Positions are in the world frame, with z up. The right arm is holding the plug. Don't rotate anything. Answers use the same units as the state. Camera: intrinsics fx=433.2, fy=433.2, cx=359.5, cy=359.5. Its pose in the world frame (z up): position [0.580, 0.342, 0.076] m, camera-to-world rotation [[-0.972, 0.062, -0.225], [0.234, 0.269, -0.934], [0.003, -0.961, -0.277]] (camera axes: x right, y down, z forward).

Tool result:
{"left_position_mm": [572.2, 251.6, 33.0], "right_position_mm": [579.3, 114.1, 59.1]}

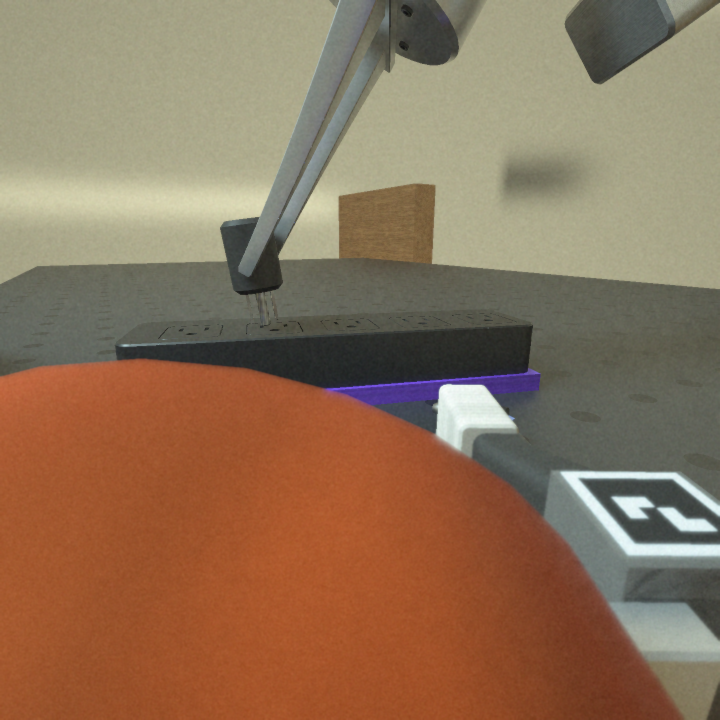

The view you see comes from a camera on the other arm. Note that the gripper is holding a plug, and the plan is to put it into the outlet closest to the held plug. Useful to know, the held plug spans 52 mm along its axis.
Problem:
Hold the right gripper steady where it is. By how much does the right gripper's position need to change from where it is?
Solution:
[0.0, 0.0, 0.0]
